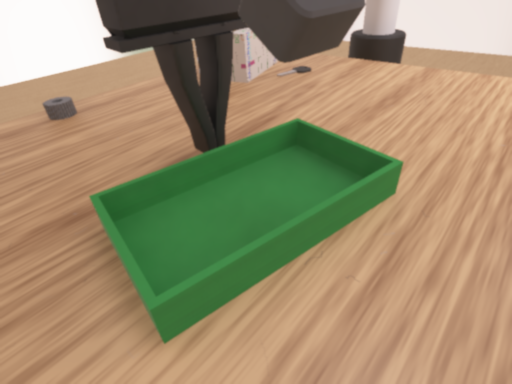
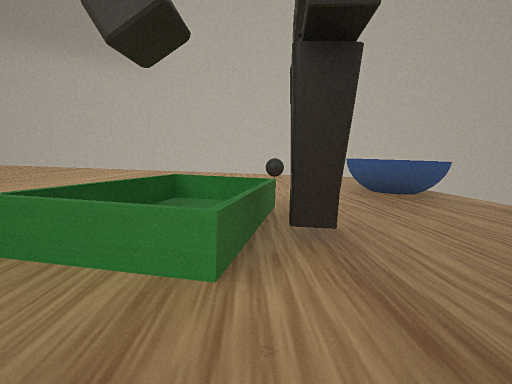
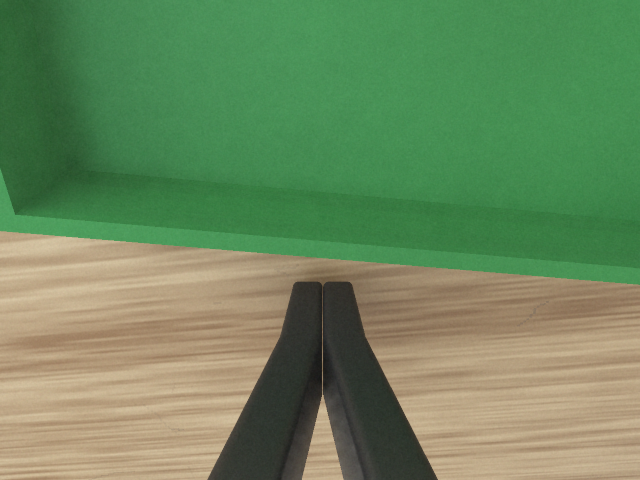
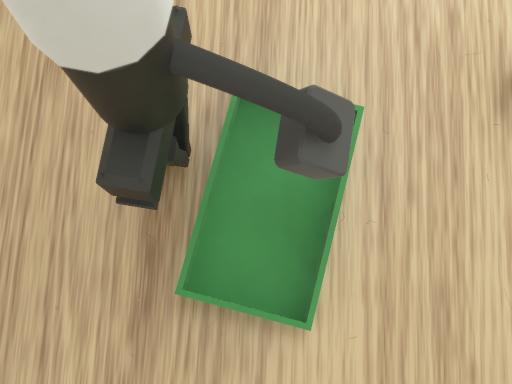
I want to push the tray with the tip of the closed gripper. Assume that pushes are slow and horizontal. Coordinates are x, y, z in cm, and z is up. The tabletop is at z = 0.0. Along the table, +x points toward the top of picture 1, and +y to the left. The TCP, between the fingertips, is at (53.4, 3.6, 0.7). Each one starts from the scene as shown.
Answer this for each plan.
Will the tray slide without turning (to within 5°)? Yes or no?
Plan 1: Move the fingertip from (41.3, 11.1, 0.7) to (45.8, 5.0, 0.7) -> No
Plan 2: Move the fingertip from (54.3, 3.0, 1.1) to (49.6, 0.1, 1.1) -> No
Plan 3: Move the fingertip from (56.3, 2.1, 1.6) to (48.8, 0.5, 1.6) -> Yes
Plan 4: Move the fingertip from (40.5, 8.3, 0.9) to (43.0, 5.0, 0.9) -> Yes
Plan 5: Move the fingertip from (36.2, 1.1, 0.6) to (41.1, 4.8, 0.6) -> No
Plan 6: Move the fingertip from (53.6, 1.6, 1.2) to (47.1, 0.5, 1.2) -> Yes
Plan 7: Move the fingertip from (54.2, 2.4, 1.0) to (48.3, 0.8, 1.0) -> Yes
